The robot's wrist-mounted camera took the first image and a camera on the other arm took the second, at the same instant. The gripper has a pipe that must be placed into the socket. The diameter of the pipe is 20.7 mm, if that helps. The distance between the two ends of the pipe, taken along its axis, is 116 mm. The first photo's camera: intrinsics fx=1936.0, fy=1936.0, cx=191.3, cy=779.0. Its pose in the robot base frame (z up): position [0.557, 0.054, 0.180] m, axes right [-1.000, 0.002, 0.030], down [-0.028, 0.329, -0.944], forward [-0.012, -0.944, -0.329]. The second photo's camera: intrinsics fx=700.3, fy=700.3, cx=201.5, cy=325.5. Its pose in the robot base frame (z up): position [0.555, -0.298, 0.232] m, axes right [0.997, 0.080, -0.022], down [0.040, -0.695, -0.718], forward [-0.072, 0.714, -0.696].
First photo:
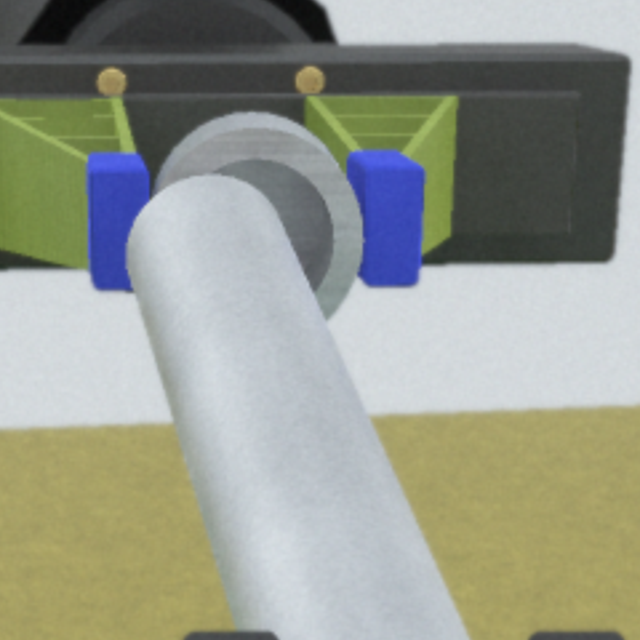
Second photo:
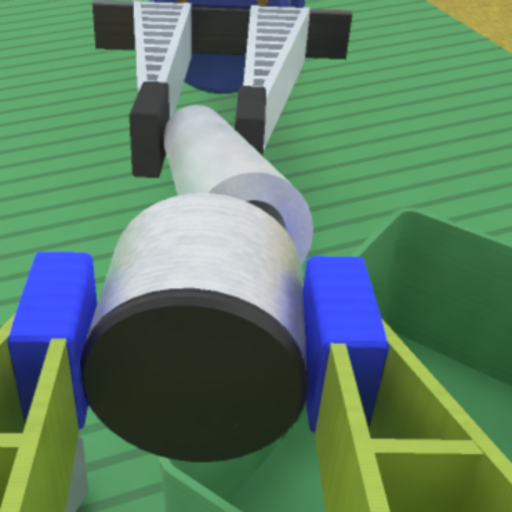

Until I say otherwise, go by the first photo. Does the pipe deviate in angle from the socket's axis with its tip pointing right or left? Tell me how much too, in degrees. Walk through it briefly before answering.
Tip at [205, 251]
50 mm back along its center line: [282, 455]
If it were straight, that would be at [208, 325]
The difference has a component of 75.6 px right
At about 9.33 px/mm, that's 75.6 / 9.33 = 8.1 mm
Its rear end leans asin(8.1 / 50) = 9° that way, so its tip points left
=> 9° left
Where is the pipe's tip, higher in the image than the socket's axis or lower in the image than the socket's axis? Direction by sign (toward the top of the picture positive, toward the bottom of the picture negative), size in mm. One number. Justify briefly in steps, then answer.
Tip at [205, 251], socket at [254, 241]
Gap along the axis ≈ 12.4 mm
Pushed straight in, it lands at [204, 237]
Its miss has a component of 4.0 px toward the top of the picture
Scale that way ≈ 7.64 px/mm
Offset = 4.0 / 7.64 = 0.5 mm
=> 0.5
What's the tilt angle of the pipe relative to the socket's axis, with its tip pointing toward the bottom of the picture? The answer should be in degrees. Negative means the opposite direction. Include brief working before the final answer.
Tip at [205, 251]
50 mm back along its center line: [282, 455]
If it were straight, that would be at [208, 325]
The difference has a component of 136.0 px toward the bottom of the picture
At about 9.29 px/mm, that's 136.0 / 9.29 = 14.6 mm
Its rear end leans asin(14.6 / 50) = 17° that way, so its tip points toward the top of the picture
=> -17
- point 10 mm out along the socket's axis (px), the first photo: [257, 253]
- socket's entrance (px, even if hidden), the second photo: [206, 277]
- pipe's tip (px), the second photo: [252, 234]
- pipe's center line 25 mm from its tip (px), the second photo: [232, 201]
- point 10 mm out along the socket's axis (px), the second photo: [211, 242]
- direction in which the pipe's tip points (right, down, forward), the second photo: [0.09, 0.38, -0.92]
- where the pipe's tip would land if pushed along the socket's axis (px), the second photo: [250, 277]
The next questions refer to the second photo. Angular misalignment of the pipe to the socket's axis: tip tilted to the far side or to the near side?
near side
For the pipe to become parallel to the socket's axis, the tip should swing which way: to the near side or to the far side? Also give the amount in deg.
18° to the far side
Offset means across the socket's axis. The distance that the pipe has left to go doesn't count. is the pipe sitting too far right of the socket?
yes
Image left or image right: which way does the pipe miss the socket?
Image right
